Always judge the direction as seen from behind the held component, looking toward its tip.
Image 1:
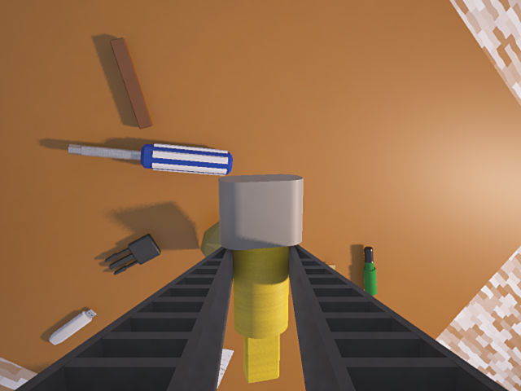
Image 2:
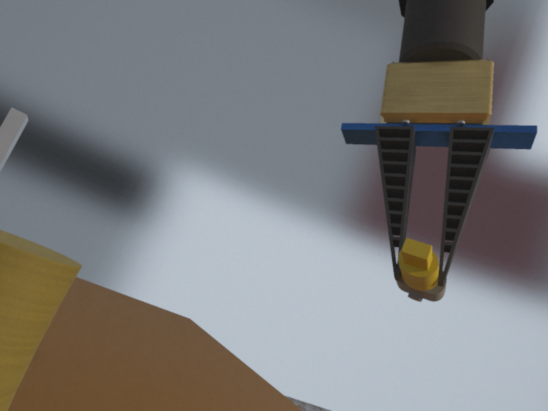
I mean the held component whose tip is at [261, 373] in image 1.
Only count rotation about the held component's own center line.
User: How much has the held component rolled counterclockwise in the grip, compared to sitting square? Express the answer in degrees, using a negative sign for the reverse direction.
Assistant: 13

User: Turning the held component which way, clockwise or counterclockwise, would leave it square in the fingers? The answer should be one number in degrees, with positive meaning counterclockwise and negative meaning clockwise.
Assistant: -13
